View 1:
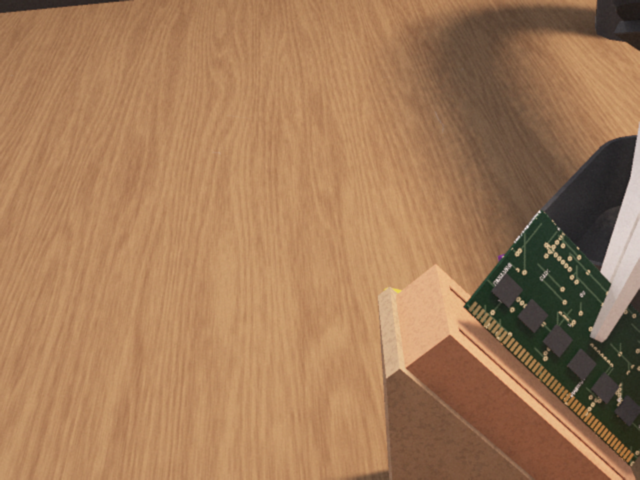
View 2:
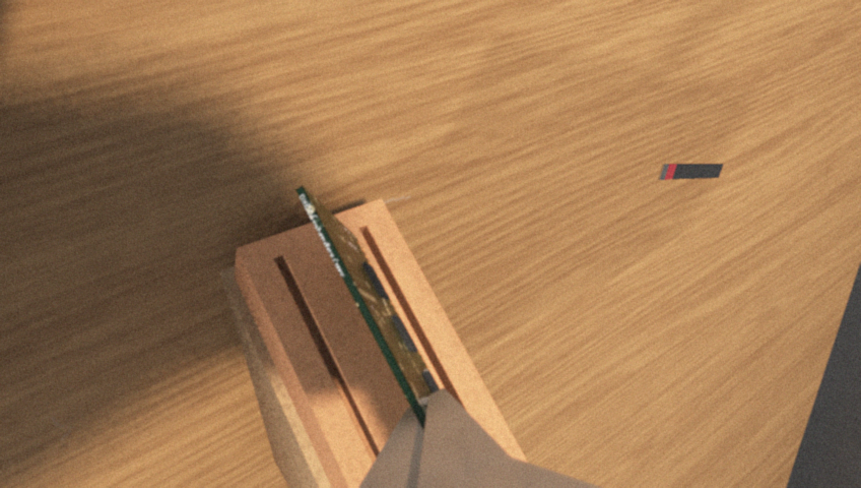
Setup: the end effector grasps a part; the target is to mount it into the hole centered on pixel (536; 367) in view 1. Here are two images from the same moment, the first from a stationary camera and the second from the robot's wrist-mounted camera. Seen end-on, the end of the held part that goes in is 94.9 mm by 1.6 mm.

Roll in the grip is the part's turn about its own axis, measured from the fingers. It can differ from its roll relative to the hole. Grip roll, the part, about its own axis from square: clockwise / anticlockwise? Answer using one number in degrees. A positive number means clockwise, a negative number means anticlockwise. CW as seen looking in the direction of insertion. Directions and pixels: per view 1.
-1
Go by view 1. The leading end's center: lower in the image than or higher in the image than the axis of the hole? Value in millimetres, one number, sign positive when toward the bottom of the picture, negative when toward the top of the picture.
9
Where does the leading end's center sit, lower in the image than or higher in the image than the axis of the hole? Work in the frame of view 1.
Lower
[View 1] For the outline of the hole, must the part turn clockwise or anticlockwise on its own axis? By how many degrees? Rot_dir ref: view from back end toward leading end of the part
1 deg clockwise
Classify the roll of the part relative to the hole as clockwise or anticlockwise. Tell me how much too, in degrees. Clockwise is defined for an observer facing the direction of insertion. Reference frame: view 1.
1 deg anticlockwise
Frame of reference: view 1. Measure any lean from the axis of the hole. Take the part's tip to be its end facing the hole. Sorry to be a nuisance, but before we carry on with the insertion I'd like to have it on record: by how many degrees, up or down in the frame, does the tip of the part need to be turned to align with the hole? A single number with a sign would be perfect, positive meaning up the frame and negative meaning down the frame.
+17°
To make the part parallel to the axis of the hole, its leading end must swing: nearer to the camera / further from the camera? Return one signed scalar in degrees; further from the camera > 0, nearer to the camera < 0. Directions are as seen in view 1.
24
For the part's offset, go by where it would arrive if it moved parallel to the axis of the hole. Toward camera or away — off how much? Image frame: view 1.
17 mm toward the camera.
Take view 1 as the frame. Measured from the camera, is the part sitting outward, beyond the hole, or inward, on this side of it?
Inward
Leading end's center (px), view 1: (550, 391)
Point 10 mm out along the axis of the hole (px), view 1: (558, 351)
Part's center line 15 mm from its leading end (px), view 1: (577, 356)
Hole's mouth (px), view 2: (364, 430)
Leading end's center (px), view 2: (442, 400)
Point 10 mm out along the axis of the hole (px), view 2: (373, 423)
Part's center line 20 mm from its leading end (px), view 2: (432, 404)
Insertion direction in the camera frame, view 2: [-0.31, 0.43, 0.85]
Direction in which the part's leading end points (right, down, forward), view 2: [0.13, 0.23, 0.97]
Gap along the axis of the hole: 4 mm
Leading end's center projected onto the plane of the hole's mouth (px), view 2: (437, 403)
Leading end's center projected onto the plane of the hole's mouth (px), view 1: (541, 397)
